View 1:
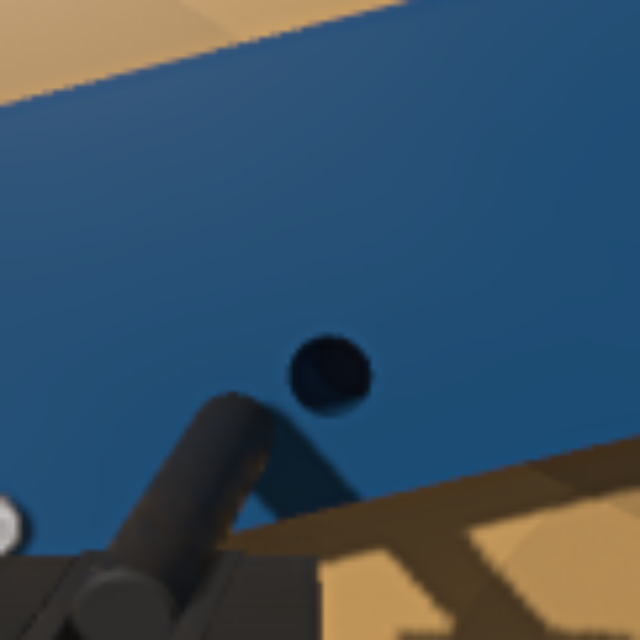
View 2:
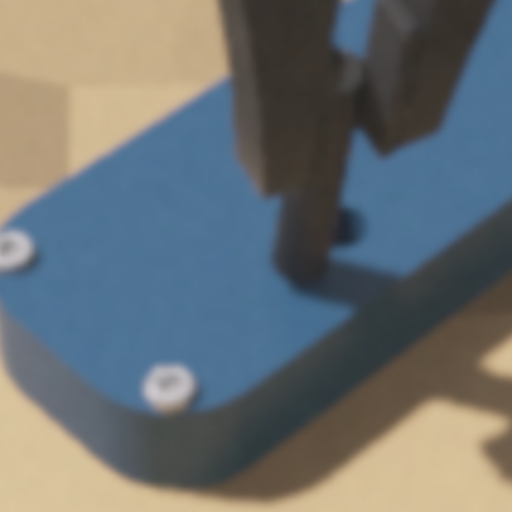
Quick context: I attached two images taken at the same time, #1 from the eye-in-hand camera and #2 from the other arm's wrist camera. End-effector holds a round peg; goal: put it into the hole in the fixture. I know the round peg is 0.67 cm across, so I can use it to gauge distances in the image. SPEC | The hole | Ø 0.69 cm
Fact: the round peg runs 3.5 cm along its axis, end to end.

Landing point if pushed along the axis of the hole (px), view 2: x=299, y=273

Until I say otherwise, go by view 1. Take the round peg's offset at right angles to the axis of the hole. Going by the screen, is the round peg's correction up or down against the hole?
The correction is up on the screen.

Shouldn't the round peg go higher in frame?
Yes
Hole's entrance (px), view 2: x=338, y=226
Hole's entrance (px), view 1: x=330, y=376
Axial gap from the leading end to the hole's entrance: 1.9 mm
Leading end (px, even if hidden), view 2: x=299, y=262
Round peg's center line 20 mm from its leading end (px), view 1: x=179, y=525
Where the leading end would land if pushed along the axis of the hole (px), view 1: x=240, y=425
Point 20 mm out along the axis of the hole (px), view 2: x=339, y=102

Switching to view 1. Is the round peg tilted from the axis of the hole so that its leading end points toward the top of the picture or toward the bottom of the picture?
Up
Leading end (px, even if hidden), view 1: x=235, y=429
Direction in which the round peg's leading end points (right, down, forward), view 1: [0.00, -0.28, 0.96]
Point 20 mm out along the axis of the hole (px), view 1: x=281, y=414
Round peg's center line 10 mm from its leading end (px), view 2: x=309, y=211
